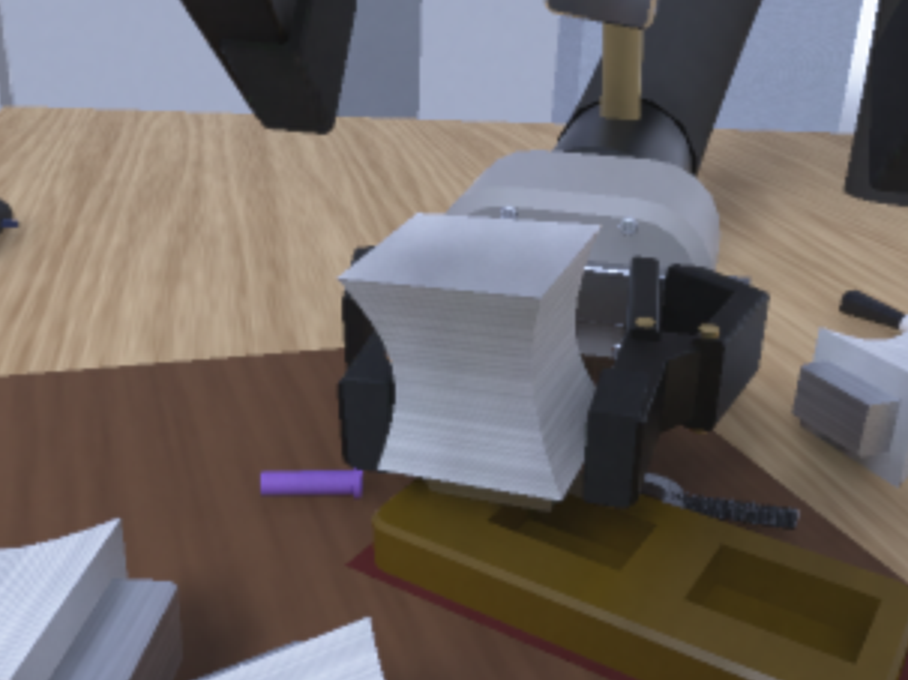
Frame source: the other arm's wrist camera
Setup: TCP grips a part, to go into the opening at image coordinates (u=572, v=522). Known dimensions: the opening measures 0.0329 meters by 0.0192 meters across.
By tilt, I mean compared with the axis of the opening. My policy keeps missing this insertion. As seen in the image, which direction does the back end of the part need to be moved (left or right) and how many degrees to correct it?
Right, 7 degrees
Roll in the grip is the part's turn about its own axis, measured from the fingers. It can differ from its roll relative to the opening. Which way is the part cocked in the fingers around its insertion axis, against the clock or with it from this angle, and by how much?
With the clock, 9°
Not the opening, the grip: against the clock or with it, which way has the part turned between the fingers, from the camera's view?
with
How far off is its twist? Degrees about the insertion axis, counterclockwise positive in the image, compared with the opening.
+8
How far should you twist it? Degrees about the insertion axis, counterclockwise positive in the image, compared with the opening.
-8
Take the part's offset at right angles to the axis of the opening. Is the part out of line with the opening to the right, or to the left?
left
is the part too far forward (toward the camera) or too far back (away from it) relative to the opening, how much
too far back, 8 mm
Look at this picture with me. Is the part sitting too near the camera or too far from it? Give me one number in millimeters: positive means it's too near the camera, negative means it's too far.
-8 mm
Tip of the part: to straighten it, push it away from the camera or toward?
Toward
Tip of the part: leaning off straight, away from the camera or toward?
Away
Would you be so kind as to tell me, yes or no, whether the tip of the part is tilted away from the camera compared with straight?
Yes
